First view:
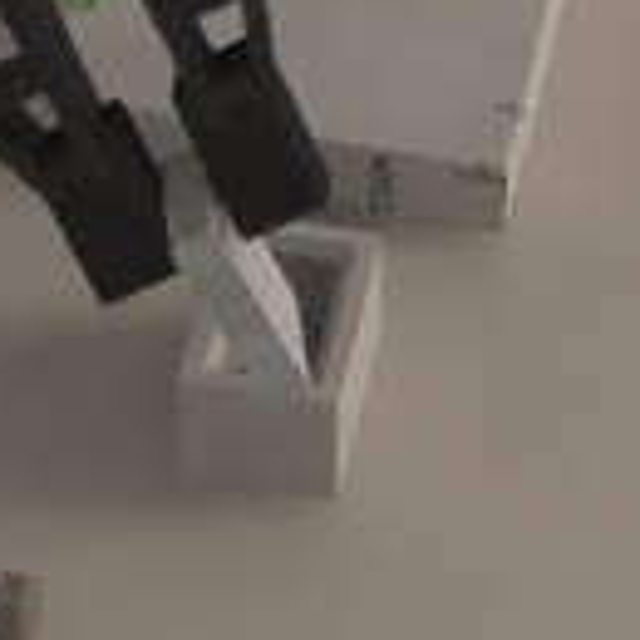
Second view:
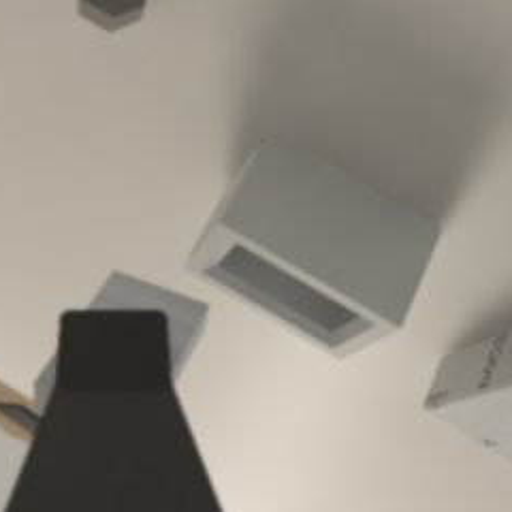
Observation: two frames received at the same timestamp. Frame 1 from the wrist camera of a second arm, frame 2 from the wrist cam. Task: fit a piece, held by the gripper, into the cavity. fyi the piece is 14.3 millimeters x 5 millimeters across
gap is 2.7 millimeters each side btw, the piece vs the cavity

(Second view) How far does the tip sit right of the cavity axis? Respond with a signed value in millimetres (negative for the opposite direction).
-15.0
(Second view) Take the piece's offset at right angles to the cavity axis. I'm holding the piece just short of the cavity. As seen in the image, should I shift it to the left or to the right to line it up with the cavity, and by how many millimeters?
To the right, 15.0 mm
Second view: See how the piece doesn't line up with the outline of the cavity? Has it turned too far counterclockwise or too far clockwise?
counterclockwise
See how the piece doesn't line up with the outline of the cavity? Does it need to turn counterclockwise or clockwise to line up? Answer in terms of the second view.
clockwise
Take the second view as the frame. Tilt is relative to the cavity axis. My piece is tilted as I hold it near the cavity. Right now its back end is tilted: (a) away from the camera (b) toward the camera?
b
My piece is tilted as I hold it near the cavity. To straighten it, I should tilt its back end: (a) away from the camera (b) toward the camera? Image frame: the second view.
a
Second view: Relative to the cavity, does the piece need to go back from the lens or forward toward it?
Forward toward the lens, 1.3 mm.
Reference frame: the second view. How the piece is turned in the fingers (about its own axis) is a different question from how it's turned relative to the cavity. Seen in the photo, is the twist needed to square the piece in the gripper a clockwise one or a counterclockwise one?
It's a counterclockwise twist.
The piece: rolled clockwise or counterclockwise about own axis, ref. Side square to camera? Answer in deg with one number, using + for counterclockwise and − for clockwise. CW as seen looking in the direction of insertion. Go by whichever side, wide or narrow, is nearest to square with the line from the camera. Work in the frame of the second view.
16
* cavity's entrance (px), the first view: x=282, y=305
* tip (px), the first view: x=283, y=352
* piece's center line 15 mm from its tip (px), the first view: x=224, y=257
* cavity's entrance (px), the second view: x=283, y=296
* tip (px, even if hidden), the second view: x=160, y=298
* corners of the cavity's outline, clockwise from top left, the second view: x=234, y=247, x=361, y=322, x=328, y=341, x=212, y=273
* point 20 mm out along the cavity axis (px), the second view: x=223, y=420
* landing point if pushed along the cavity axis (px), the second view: x=186, y=251
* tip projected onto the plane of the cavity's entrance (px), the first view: x=284, y=404
